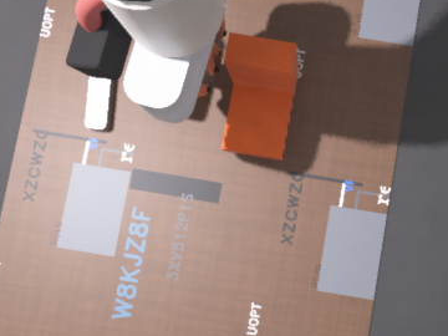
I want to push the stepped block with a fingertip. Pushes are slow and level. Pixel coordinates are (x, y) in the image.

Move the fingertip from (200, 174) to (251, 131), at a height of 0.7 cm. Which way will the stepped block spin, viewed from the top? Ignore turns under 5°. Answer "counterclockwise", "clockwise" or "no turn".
counterclockwise
